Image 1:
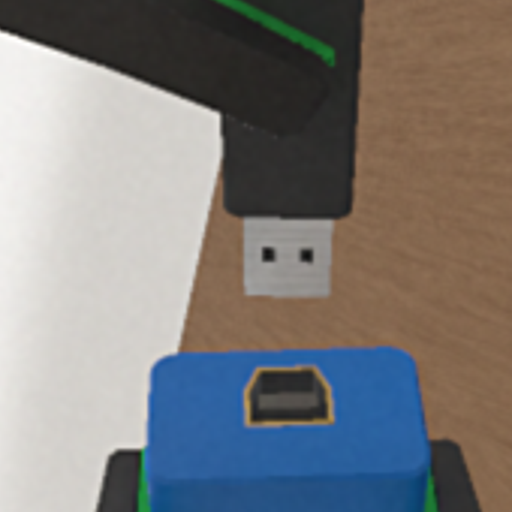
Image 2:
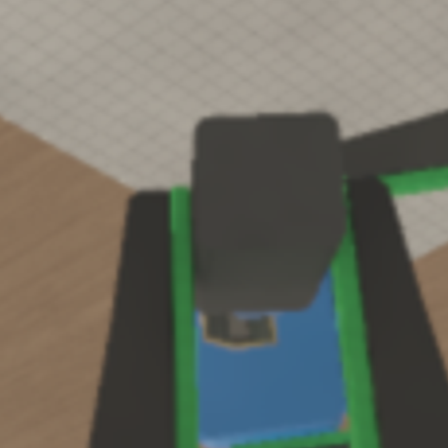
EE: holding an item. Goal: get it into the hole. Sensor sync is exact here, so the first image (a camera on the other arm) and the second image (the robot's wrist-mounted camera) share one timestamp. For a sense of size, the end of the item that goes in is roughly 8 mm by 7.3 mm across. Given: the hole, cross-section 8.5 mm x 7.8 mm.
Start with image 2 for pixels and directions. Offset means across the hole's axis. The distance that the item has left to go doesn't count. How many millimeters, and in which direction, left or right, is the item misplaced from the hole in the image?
2 mm, right

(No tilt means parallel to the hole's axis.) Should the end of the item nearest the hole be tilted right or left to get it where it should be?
right
